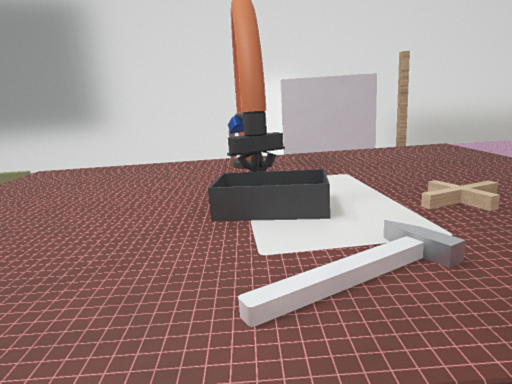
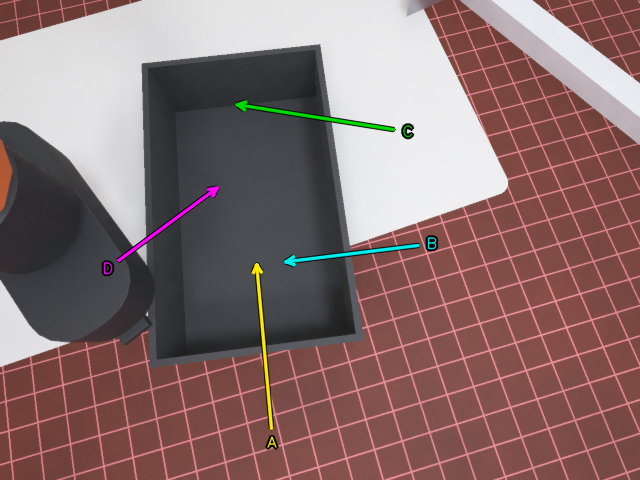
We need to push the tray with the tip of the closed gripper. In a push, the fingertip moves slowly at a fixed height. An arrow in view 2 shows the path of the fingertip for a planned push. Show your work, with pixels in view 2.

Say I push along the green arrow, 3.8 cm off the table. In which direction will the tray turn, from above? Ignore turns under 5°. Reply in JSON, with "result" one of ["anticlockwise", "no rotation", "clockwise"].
Center of mass: [252, 209]
Path: [393, 129] to [237, 104]
Looking along the push, its line passes 6.8 cm right of the center of mass.
Pushing on the right turns it counterclockwise.
Answer: {"result": "anticlockwise"}
